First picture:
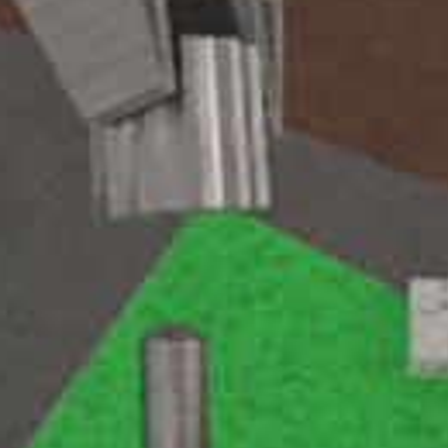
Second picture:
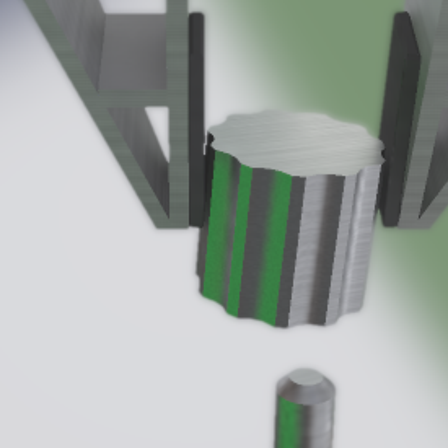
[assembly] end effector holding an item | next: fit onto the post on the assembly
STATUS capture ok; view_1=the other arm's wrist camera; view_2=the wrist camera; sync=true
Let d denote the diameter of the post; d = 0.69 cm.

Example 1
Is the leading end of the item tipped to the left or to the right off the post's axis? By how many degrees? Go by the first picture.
3° right
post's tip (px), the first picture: (172, 324)
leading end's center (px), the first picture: (183, 213)
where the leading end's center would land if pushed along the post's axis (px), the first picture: (185, 323)
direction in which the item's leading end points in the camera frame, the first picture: [0.07, 0.99, -0.07]
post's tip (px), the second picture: (306, 376)
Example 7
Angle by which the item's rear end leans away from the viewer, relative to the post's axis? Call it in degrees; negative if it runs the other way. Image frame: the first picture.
-3
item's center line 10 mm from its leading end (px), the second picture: (290, 201)
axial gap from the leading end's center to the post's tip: 1.17 cm
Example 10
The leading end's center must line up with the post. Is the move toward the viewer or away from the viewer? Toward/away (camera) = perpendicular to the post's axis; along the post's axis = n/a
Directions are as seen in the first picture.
toward
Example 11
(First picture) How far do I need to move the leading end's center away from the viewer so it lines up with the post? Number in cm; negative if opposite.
-0.30
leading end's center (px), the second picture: (280, 285)
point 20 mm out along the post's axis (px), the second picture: (313, 214)
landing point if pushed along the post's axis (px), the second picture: (277, 377)
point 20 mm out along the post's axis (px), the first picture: (169, 130)
